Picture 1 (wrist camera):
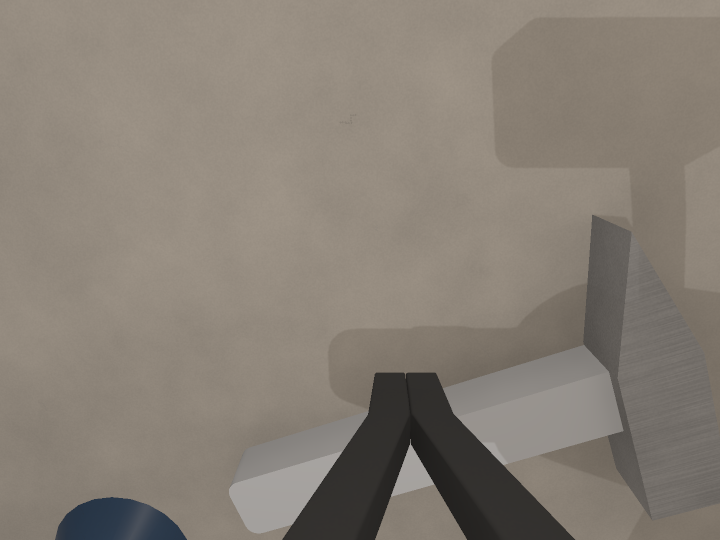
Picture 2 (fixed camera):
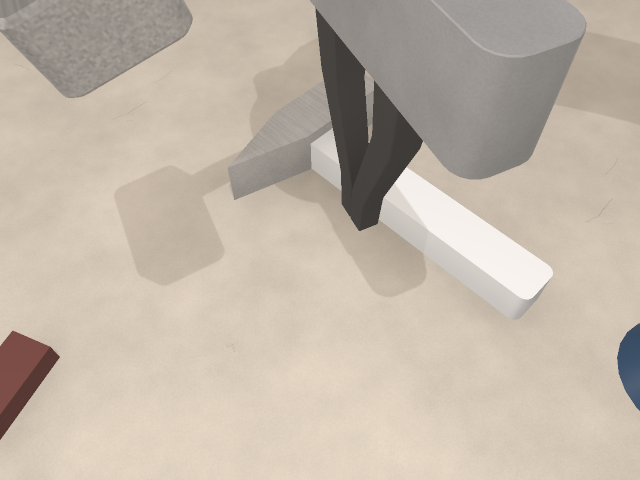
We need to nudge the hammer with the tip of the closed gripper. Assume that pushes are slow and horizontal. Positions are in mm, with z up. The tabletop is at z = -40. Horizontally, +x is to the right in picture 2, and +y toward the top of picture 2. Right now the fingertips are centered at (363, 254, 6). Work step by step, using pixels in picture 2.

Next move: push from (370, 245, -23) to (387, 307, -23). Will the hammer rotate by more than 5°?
Center of mass: (322, 132)
Path: (371, 259) to (393, 173)
Looking along the push, its line passes 51 mm right of the center of mass.
Pushing on the right turns it counterclockwise.
Answer: Yes
